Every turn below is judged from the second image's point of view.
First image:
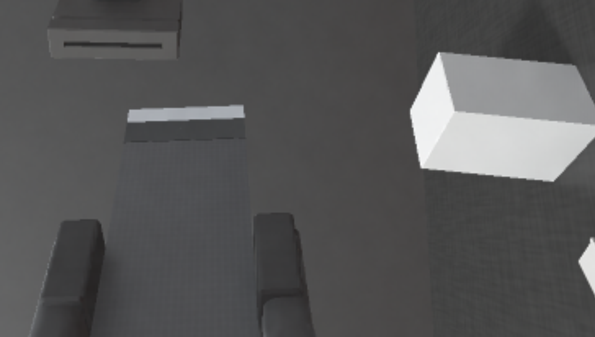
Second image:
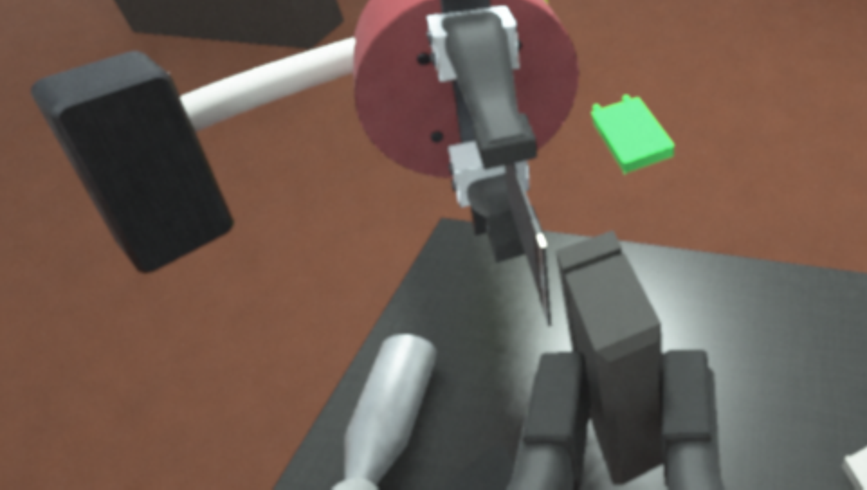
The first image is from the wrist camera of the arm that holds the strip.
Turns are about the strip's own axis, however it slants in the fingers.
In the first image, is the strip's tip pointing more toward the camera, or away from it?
away
